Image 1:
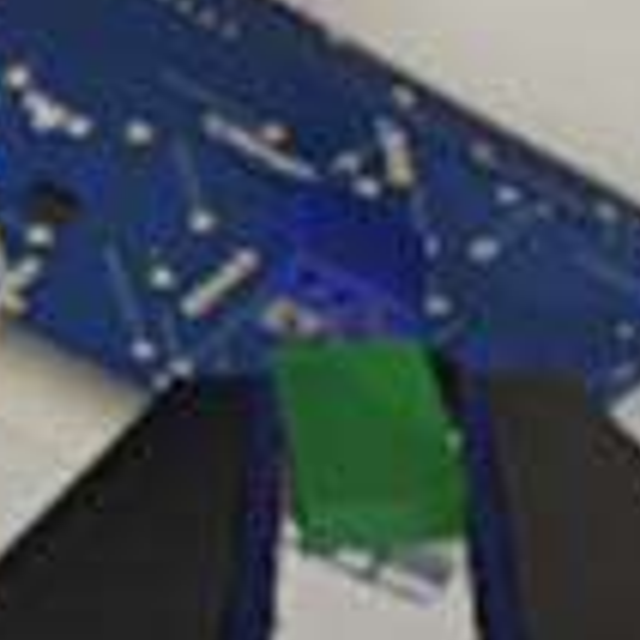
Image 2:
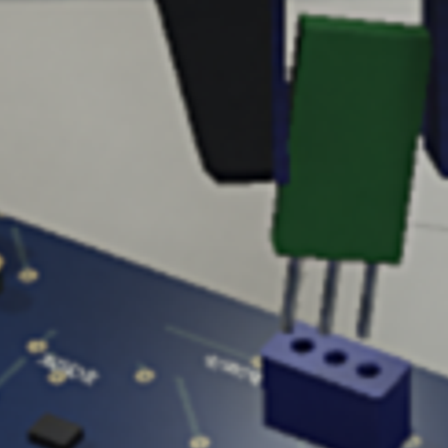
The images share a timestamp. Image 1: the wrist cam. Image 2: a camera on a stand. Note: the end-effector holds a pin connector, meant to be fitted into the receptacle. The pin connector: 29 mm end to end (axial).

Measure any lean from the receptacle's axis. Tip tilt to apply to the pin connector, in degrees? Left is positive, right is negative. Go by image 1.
-9°

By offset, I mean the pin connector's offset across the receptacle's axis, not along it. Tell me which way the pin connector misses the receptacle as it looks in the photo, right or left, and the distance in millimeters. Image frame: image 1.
Left, 0.9 millimeters

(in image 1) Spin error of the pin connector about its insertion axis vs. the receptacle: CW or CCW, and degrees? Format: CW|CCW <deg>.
CCW 37

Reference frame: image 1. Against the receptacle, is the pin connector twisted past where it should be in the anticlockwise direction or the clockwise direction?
anticlockwise

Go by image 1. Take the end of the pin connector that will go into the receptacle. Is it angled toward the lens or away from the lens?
Away from the lens

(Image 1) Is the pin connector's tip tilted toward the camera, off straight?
No.
